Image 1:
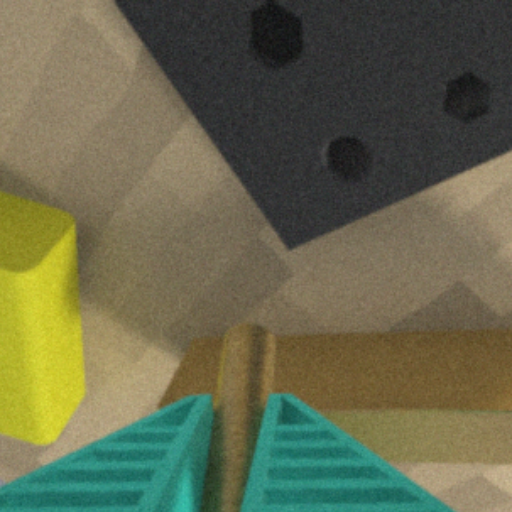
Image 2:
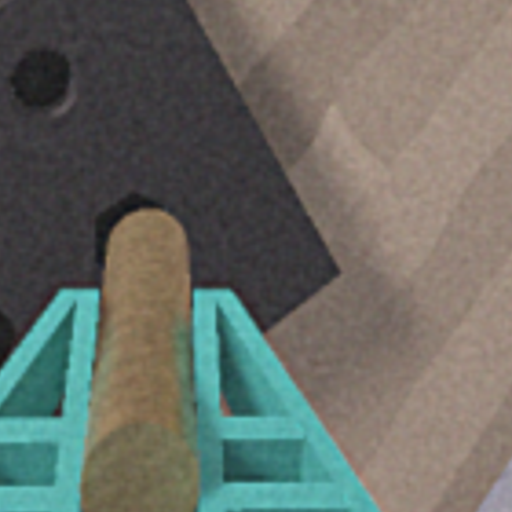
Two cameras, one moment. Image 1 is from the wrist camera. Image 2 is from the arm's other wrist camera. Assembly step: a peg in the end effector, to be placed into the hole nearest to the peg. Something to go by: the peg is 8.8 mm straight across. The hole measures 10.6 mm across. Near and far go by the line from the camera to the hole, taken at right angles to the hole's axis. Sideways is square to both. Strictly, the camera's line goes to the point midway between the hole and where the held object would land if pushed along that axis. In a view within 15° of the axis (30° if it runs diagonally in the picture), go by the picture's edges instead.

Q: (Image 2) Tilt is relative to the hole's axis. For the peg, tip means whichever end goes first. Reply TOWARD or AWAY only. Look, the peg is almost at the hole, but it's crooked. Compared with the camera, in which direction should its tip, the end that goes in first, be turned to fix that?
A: TOWARD

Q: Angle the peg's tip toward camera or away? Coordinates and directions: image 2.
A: toward

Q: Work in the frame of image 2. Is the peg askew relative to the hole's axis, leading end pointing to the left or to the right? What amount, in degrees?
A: 11° right

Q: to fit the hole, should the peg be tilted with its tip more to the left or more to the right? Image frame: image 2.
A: left

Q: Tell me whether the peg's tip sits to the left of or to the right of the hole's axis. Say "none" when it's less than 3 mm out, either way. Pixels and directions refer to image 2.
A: right

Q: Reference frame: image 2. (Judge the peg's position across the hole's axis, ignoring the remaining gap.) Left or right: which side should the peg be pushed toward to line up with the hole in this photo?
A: left

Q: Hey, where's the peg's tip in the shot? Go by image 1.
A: (249, 342)

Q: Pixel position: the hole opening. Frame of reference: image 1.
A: (346, 159)

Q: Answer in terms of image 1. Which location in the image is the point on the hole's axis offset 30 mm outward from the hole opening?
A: (320, 225)

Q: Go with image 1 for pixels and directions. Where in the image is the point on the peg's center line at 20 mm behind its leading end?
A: (240, 429)

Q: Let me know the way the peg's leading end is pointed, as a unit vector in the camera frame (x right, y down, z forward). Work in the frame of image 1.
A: [-0.01, -0.71, 0.70]

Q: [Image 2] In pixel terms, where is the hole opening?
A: (43, 83)

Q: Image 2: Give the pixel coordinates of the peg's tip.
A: (147, 250)

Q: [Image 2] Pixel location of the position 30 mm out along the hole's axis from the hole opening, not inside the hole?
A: (65, 140)

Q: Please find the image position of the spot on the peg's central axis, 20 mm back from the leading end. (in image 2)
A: (144, 345)

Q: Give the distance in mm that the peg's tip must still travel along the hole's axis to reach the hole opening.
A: 69 mm

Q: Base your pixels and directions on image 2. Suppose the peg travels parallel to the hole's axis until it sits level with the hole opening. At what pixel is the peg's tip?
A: (67, 80)

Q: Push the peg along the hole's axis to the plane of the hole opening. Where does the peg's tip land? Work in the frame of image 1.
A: (329, 158)

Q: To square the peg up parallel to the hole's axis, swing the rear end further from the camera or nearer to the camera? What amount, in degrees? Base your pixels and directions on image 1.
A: 4° further
